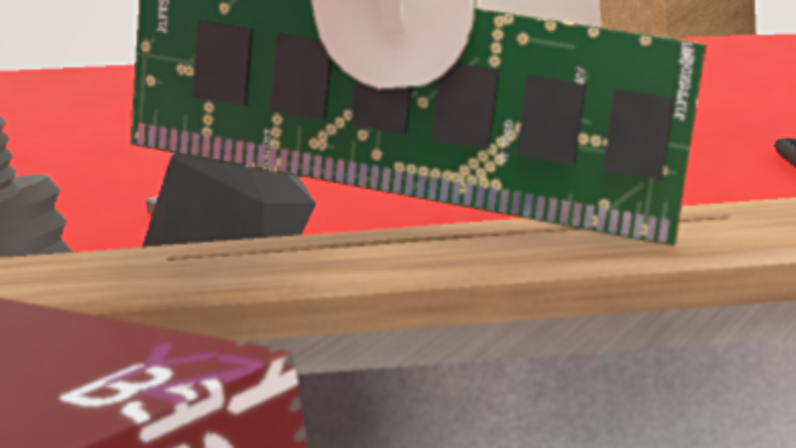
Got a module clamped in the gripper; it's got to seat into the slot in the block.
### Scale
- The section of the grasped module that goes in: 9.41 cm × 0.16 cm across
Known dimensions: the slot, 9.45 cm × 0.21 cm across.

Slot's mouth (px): (444, 237)
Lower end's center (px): (392, 193)
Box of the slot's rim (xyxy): [175, 215, 716, 259]
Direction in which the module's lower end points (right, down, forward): [-0.14, 0.96, 0.23]
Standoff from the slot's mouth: 9.4 mm
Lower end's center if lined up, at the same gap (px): (437, 182)
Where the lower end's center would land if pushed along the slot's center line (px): (399, 249)

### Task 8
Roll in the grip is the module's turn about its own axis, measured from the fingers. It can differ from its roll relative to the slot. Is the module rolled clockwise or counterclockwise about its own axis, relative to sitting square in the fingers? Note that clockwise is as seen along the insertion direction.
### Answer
Clockwise

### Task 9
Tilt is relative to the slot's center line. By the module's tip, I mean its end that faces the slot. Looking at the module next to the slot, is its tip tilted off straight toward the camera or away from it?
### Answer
Its tip is tilted off toward the camera.

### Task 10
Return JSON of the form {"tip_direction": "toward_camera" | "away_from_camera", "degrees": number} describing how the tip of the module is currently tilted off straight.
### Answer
{"tip_direction": "toward_camera", "degrees": 2}

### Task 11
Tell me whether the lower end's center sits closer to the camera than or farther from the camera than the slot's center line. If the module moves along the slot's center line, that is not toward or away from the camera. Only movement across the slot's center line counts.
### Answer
Closer

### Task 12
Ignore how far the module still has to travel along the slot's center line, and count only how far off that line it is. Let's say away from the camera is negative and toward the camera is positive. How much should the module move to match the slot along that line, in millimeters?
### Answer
-4.0 mm

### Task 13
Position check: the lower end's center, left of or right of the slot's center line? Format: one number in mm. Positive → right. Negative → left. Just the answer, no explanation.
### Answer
-7.5

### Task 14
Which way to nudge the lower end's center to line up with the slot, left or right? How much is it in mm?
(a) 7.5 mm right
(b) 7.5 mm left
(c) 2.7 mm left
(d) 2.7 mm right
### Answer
a

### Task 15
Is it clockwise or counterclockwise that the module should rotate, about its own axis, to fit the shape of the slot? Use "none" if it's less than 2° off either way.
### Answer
Counterclockwise

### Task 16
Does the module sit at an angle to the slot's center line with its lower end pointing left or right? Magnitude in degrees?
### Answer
13° left

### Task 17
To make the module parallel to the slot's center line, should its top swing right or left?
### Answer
Left
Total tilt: 13°
